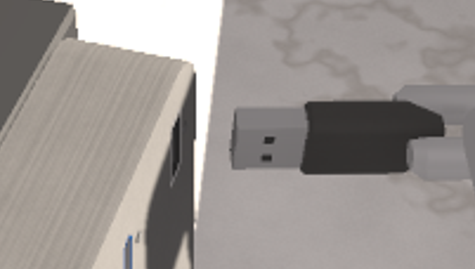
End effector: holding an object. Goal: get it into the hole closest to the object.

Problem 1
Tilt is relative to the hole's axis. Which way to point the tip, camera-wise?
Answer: Away from the camera.
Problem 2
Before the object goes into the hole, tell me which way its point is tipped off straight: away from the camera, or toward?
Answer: Toward
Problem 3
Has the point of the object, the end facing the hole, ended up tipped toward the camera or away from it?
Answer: Toward the camera
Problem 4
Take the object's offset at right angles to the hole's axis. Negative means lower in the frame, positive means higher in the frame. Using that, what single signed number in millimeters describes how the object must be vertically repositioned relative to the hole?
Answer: -3 mm
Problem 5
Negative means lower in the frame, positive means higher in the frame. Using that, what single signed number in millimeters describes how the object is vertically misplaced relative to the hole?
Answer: +3 mm
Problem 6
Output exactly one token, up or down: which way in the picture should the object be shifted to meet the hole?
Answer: down
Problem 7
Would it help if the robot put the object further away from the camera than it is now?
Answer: No
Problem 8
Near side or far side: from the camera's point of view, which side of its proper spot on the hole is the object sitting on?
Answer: Far side
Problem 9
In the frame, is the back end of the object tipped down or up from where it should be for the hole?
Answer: up
